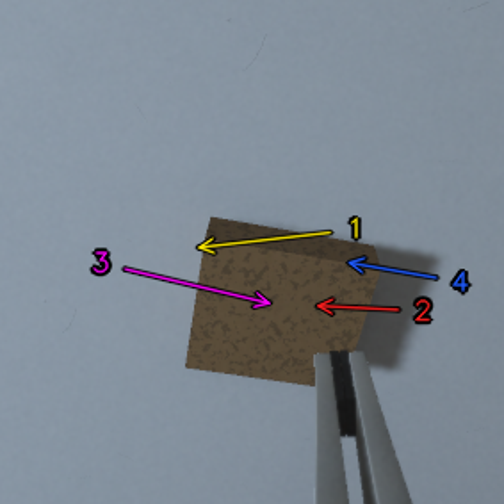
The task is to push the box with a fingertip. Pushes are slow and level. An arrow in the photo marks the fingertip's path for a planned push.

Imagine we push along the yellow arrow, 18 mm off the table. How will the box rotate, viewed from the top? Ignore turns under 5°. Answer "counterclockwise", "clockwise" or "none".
counterclockwise
